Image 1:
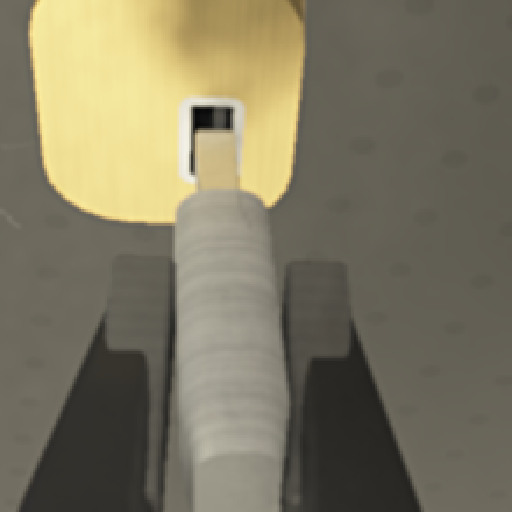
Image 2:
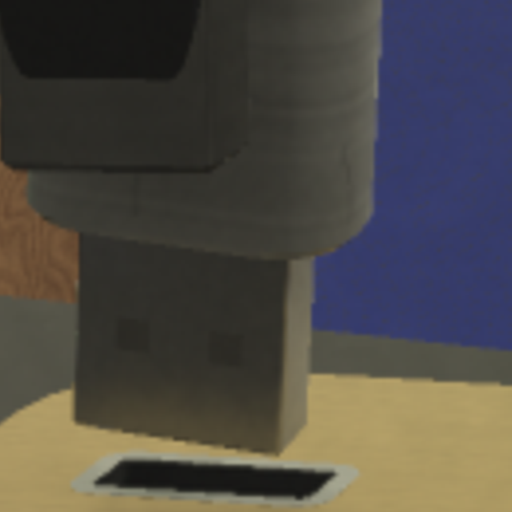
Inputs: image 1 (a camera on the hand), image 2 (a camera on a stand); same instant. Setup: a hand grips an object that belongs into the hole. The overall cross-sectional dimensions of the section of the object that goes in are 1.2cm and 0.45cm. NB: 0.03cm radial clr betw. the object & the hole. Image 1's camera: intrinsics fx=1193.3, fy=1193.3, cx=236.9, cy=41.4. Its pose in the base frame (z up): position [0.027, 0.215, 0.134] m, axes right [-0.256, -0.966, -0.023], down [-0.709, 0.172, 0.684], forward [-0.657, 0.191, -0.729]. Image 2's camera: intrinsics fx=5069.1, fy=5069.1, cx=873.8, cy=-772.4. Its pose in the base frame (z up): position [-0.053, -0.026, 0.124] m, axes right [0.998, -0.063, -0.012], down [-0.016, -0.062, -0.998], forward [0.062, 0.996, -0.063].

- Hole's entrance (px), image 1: (211, 141)
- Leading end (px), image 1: (215, 168)
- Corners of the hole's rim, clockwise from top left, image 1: (190, 103), (234, 105), (230, 177), (188, 175)
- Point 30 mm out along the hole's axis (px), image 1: (199, 366)
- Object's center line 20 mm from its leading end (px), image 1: (224, 302)
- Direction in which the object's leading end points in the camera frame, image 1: [-0.06, -0.61, 0.79]
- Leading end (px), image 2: (189, 426)
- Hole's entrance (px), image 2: (215, 479)
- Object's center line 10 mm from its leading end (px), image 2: (197, 251)
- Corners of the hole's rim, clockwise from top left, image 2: (88, 486), (124, 458), (340, 472), (308, 501)
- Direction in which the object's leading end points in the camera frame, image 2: [-0.06, 0.98, 0.16]
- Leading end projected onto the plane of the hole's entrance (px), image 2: (190, 481)
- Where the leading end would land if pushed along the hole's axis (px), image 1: (216, 148)

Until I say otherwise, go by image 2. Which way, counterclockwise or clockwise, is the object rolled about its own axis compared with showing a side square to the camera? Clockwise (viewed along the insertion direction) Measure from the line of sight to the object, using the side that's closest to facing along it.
Clockwise

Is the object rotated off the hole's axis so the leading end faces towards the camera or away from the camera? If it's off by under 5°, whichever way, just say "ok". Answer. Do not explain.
Away

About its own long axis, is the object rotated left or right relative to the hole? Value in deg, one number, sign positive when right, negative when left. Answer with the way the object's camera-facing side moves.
1

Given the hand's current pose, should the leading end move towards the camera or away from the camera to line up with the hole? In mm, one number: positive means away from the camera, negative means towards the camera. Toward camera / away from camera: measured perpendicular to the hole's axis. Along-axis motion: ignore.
0

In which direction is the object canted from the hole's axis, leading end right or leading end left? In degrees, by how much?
3° left

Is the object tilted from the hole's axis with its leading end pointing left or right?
Left

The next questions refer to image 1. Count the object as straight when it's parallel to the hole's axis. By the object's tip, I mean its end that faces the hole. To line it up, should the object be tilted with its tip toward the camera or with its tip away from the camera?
Tilt it 6° with its tip toward the camera.

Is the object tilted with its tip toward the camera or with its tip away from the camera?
It's tilted 6° with its tip away from the camera.
